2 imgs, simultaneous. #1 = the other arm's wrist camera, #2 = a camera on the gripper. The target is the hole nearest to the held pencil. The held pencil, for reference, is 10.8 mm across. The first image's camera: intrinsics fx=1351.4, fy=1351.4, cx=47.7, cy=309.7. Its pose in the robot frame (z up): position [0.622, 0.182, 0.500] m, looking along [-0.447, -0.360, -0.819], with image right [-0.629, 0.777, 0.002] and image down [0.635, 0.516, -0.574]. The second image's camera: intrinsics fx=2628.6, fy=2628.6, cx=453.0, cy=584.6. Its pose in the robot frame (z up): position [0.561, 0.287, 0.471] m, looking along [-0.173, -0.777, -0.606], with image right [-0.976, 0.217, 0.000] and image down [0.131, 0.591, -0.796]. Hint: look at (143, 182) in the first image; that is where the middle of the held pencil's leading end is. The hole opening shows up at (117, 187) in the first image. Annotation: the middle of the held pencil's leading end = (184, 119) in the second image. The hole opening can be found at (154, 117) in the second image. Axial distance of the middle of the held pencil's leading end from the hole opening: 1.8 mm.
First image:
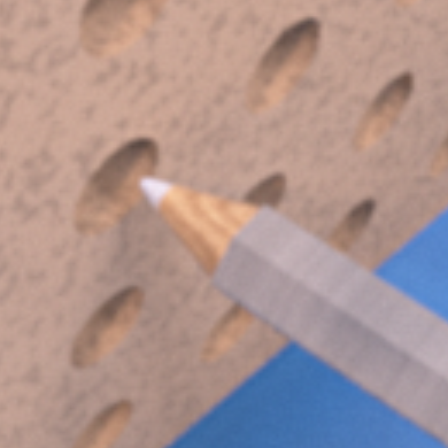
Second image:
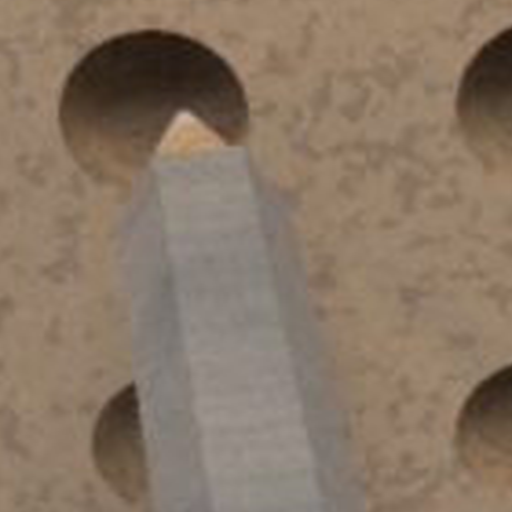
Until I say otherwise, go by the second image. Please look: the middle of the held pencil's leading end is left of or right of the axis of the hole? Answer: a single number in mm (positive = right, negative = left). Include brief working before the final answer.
Leading end at (184, 119), hole at (154, 117)
Gap along the axis ≈ 1.8 mm
Pushed straight in, it lands at (184, 106)
Its miss has a component of 29.7 px right
Scale that way ≈ 15.28 px/mm
Offset = 29.7 / 15.28 = 1.9 mm
So: 1.9
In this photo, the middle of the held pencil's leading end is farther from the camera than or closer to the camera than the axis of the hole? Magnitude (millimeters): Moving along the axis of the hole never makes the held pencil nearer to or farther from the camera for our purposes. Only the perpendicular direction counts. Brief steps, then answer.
The second image: leading end at (184, 119), hole at (154, 117)
The first image: leading end at (143, 182), hole at (117, 187)
Let g be the gap along the axis, d the offset away from the second image's camera, and s the offset to the right in the second image
s ≈ 1.9 mm
In the second image it looks 0.0 mm out along the axis: 0.46 g + 0.89 d - 0.01 s = 0.0
In the first image it looks 1.8 mm out along the axis: 0.9 g + 0.35 d + 0.26 s = 1.8
Solving: g = 1.8 mm, d = -0.9 mm
So: closer, 0.9 mm
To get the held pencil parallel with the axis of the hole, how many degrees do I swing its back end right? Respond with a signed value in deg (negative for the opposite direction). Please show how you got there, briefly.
Leading end at (184, 119)
30 mm back along its center line: (230, 364)
If it were straight, that would be at (180, 366)
The difference has a component of 49.9 px right
At about 17.85 px/mm, that's 49.9 / 17.85 = 2.8 mm
Its back end leans asin(2.8 / 30) = 5° that way, so its leading end points left
So: -5
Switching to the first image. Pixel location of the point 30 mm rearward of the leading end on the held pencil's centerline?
(383, 342)
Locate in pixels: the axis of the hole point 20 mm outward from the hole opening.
(258, 301)
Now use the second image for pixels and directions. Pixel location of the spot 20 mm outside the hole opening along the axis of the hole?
(148, 271)
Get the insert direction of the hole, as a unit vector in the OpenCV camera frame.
[-0.07, -0.60, 0.79]
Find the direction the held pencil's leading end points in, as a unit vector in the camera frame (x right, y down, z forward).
[-0.17, -0.60, 0.78]
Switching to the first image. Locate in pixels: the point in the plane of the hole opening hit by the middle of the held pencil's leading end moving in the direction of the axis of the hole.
(131, 172)
